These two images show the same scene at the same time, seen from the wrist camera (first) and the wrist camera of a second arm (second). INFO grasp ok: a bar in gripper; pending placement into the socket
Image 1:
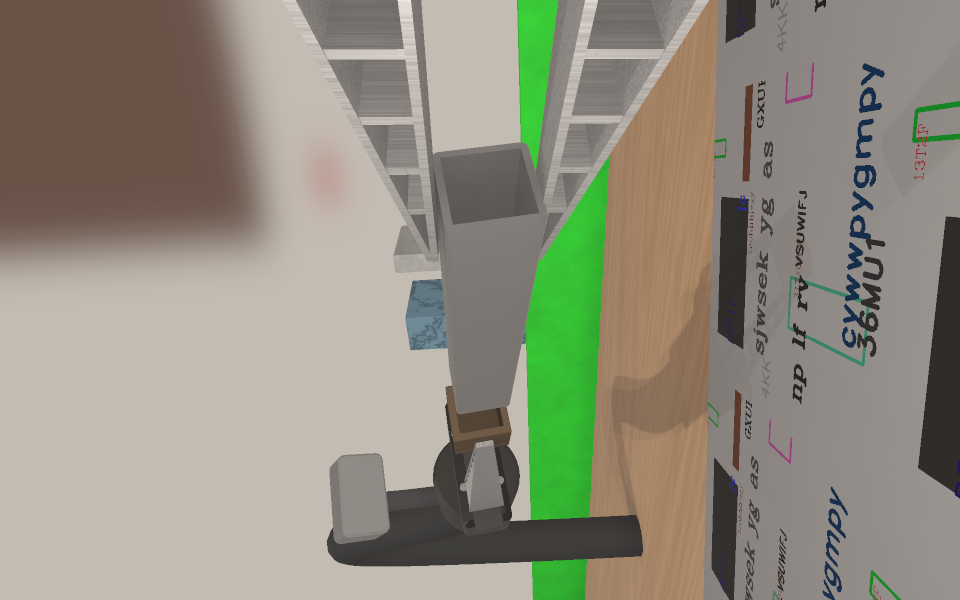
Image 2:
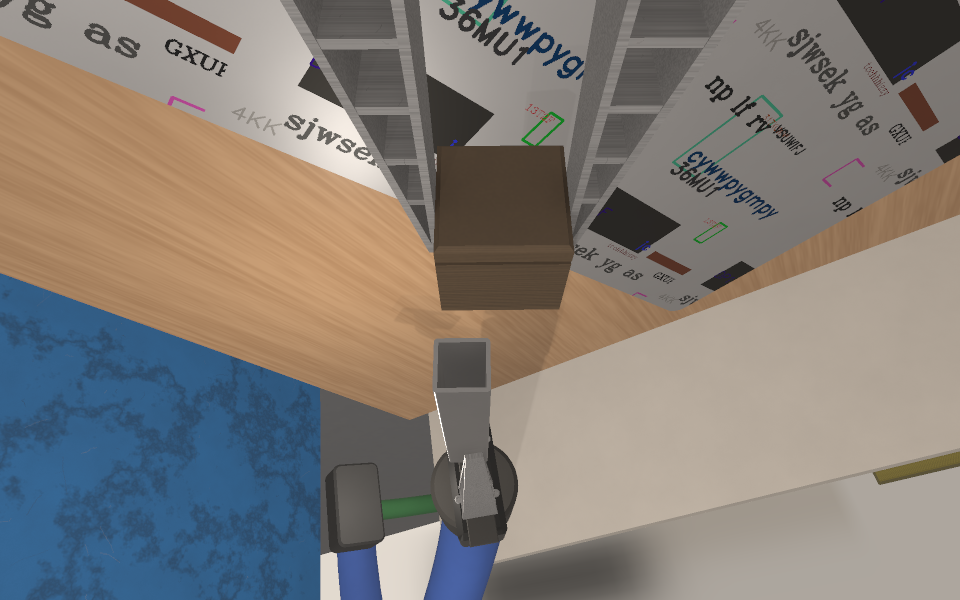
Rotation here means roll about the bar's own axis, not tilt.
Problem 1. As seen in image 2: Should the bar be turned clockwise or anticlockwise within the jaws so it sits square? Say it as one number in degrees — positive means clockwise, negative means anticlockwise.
-9

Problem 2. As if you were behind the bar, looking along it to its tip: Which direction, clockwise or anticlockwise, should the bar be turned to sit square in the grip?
Clockwise

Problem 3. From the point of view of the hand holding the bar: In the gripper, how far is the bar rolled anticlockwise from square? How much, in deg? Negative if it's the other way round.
9

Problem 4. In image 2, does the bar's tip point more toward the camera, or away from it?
Toward

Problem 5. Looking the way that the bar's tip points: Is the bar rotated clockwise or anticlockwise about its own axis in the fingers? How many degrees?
Anticlockwise, 9 degrees
